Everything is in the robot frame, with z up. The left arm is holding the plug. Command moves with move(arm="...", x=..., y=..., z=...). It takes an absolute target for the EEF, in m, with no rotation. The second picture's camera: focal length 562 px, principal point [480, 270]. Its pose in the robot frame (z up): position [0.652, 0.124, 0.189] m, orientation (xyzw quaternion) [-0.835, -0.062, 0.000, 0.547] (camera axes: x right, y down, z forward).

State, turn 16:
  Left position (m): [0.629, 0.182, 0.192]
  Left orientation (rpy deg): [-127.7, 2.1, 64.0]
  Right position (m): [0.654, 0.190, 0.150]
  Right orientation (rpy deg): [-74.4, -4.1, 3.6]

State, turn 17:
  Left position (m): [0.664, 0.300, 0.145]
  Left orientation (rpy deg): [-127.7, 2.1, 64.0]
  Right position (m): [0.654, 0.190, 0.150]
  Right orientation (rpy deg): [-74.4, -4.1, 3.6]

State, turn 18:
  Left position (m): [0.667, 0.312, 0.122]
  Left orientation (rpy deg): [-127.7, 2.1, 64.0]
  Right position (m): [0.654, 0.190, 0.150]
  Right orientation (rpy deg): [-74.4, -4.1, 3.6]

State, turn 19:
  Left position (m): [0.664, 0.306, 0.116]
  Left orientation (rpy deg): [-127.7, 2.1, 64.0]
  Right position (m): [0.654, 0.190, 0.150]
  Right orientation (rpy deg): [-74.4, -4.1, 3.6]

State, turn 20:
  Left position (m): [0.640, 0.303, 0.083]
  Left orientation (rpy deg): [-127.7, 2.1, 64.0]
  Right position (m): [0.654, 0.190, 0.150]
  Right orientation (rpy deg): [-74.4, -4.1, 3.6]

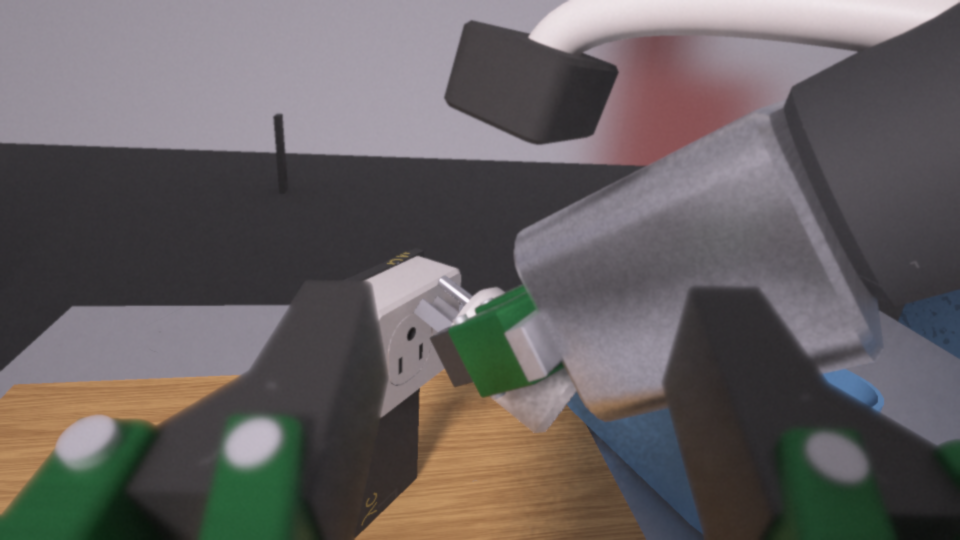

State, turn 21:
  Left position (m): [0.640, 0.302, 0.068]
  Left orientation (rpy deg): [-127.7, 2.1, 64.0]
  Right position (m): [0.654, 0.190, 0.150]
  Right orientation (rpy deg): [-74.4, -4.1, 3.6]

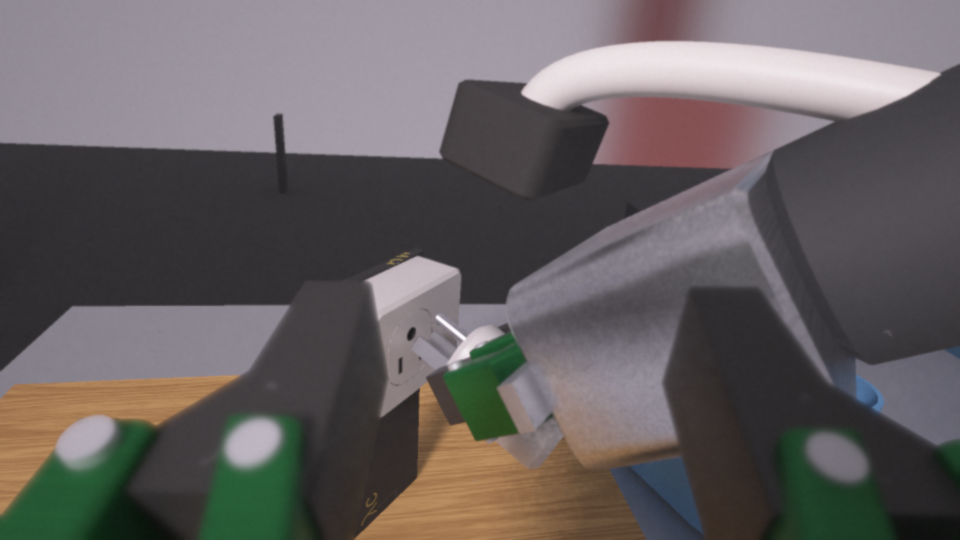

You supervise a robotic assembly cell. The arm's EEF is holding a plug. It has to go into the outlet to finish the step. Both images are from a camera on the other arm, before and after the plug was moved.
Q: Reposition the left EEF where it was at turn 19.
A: move(arm="left", x=0.664, y=0.306, z=0.116)

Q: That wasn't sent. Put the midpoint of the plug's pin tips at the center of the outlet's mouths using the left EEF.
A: move(arm="left", x=0.634, y=0.298, z=0.061)

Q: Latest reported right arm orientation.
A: [-74.4, -4.1, 3.6]

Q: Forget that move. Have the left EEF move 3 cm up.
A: move(arm="left", x=0.640, y=0.302, z=0.098)
